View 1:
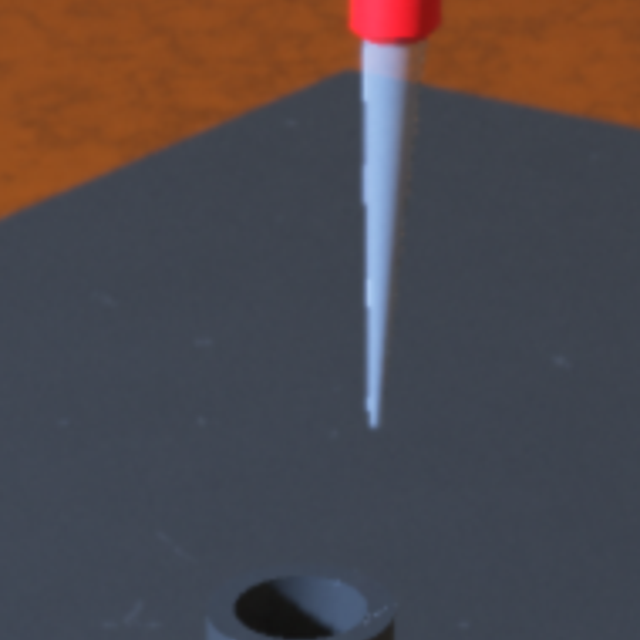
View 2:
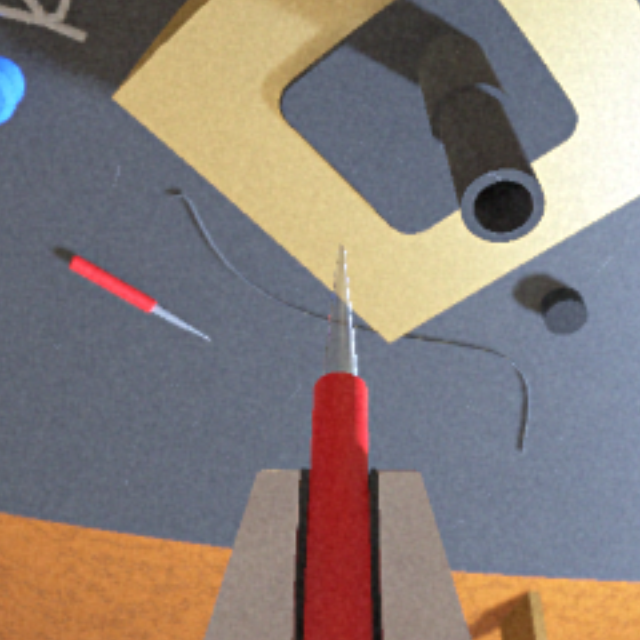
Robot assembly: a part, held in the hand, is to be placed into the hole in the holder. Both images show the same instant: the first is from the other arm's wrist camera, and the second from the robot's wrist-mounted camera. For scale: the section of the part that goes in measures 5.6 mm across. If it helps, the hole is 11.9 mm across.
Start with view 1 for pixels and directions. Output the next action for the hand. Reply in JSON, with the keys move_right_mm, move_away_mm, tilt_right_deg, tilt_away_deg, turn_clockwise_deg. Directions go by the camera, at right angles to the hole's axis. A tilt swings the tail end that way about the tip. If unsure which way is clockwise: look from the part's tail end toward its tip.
{"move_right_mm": -6.5, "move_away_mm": -31.0, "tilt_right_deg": -1, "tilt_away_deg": 1, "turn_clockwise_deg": 0}
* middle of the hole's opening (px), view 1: (300, 607)
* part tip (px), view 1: (375, 424)
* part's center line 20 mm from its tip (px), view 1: (385, 225)
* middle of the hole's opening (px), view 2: (503, 207)
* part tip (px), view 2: (341, 246)
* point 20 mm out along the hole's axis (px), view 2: (523, 269)
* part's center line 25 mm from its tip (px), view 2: (340, 332)
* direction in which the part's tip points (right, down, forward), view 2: [0.00, -0.72, 0.69]
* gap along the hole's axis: 0.34 cm
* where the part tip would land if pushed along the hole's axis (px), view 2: (341, 237)
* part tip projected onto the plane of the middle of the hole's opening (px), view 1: (374, 456)

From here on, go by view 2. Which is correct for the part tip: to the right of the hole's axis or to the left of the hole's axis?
left

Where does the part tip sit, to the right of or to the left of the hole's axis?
left
